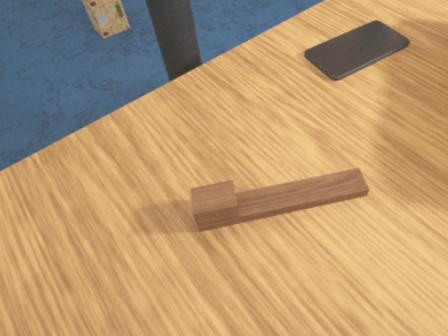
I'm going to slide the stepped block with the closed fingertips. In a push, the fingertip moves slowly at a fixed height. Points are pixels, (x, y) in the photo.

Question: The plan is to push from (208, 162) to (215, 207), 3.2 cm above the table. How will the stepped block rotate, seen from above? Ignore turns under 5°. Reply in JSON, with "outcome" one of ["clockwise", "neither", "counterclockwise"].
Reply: {"outcome": "counterclockwise"}

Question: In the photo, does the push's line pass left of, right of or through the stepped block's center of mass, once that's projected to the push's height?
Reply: Left of it

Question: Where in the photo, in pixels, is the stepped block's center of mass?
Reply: (263, 199)

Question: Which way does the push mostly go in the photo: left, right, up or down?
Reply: down
